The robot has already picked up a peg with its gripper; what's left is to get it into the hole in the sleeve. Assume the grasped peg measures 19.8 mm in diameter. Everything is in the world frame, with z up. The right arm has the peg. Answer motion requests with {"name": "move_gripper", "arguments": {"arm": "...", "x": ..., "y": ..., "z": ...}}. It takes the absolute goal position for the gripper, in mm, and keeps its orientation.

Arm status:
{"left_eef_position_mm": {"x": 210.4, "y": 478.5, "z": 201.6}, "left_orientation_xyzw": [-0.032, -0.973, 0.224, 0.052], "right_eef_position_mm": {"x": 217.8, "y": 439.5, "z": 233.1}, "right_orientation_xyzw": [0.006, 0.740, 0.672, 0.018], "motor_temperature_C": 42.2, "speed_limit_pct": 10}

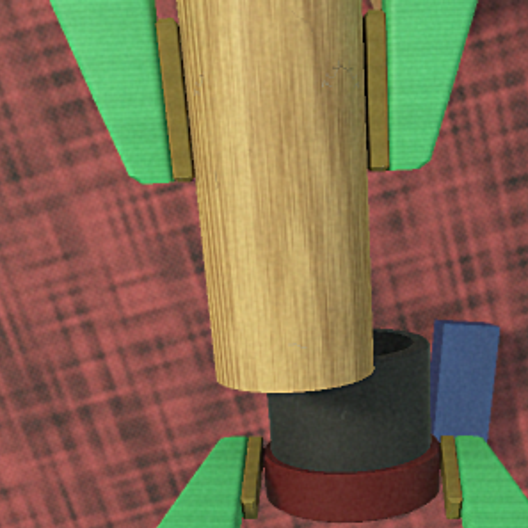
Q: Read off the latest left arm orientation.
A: [-0.032, -0.973, 0.224, 0.052]
